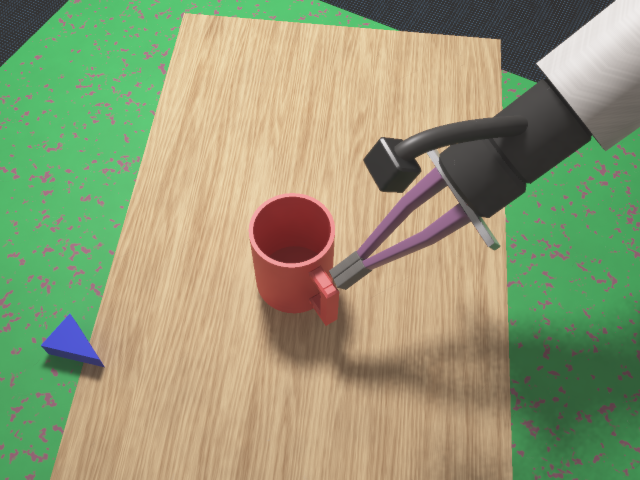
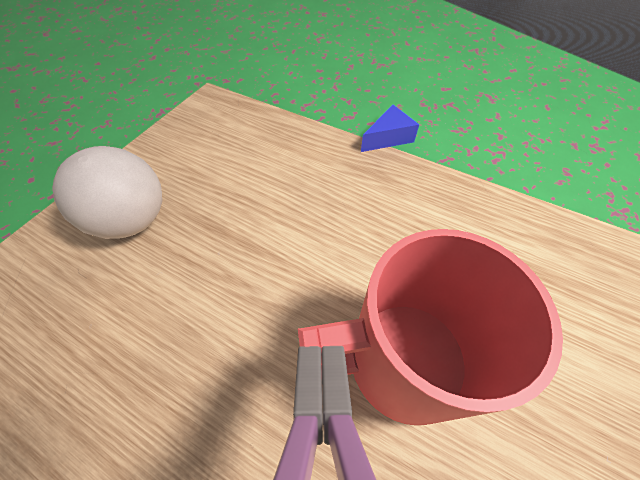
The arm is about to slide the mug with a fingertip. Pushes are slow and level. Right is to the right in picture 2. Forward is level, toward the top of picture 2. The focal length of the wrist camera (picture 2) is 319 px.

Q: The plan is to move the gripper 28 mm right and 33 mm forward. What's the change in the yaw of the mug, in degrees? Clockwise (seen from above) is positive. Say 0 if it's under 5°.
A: 32
